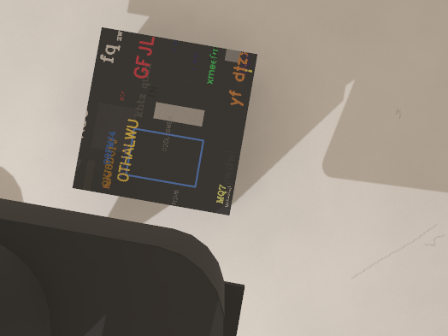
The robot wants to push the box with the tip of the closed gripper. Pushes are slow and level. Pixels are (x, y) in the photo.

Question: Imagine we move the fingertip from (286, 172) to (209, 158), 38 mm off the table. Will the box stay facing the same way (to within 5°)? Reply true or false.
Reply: false
